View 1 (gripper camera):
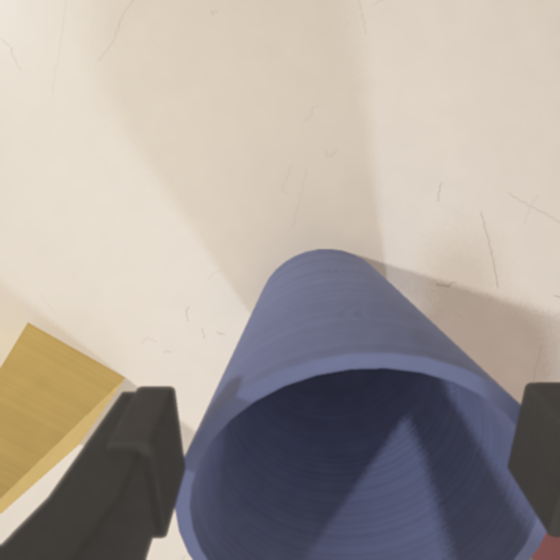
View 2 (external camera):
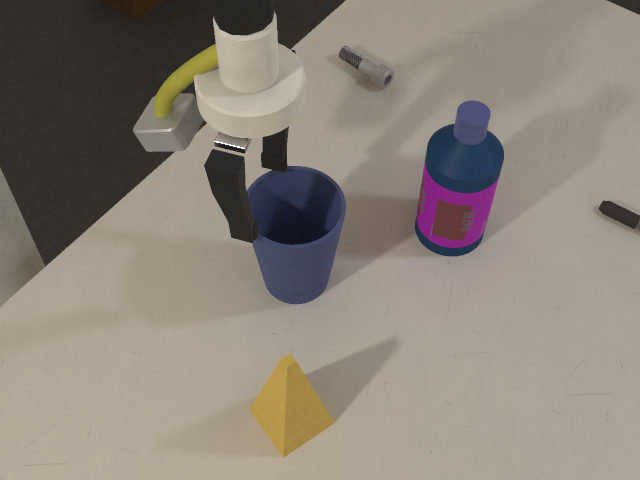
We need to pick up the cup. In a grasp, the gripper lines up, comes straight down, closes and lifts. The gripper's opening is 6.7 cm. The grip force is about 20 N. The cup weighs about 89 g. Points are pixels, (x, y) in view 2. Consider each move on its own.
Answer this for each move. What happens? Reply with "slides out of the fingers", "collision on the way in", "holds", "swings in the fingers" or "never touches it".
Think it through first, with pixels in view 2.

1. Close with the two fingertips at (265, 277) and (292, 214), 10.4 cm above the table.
Way in: clear.
The fingers overlap it by 0.7 cm from their tips.
Width at the pads: 0.5 cm
Once gripped, the pads press on it about 5° from head-on.
Weight: about 89 g
Center of mass: (295, 244), 4.1 cm horizontally from the middle of where it's gripped
The pads can hold that.
Answer: holds

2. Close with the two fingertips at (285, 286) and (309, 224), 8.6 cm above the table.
Way in: clear.
The fingers overlap it by 2.4 cm from their tips.
Width at the pads: 1.1 cm
Once gripped, the pads press on it about 10° from head-on.
Weight: about 89 g
Center of mass: (295, 244), 4.0 cm horizontally from the middle of where it's gripped
The pads can hold that.
Answer: holds

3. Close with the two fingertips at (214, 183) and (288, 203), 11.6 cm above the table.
Way in: clear.
Between the pads: nothing. They close 0.5 cm short of it.
Answer: never touches it

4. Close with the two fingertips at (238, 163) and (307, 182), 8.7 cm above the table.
Way in: a finger hits the cup at (305, 170).
Answer: collision on the way in

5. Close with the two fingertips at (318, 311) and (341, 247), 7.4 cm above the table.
Way in: a finger hits the cup at (341, 222).
Answer: collision on the way in
